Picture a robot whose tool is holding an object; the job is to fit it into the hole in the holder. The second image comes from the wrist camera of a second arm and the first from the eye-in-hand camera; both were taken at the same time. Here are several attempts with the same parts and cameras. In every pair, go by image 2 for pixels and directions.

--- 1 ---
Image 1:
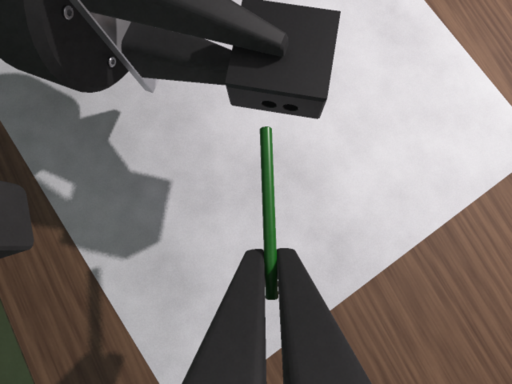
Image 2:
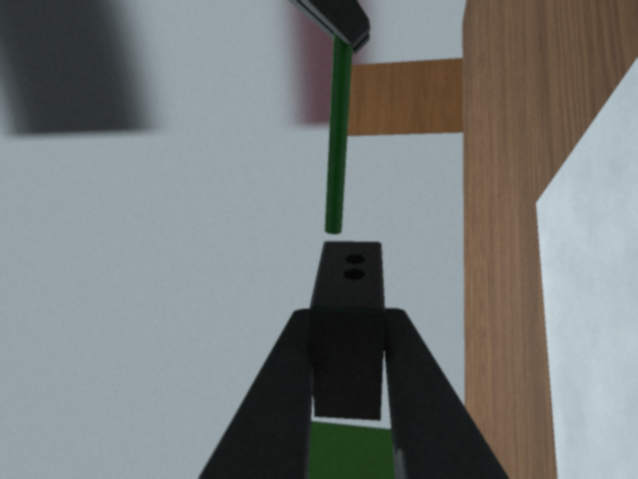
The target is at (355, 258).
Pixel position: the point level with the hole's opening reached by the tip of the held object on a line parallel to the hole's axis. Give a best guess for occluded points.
(333, 271)

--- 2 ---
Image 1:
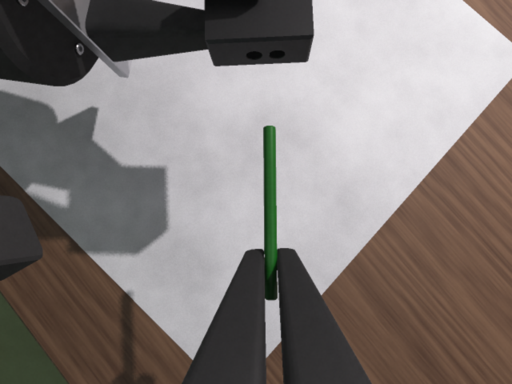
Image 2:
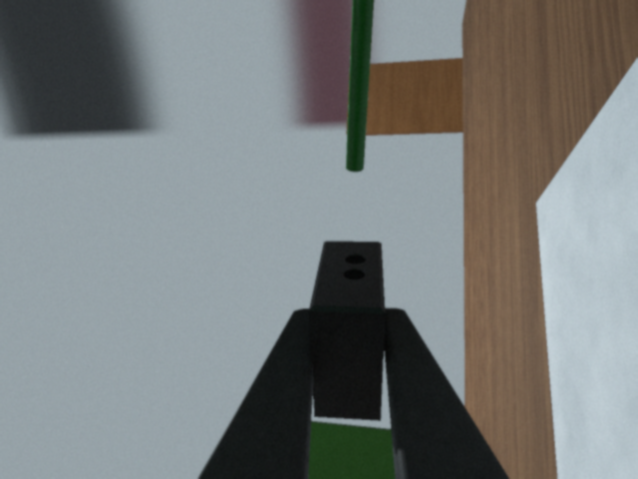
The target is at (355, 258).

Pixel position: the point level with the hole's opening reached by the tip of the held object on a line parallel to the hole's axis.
(354, 265)

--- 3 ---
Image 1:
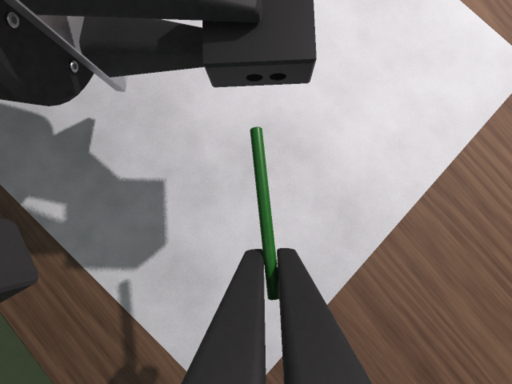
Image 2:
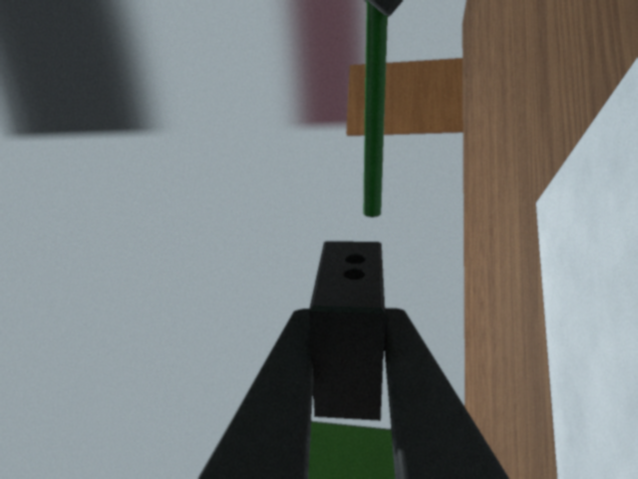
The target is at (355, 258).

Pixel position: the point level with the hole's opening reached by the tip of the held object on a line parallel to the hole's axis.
(370, 274)
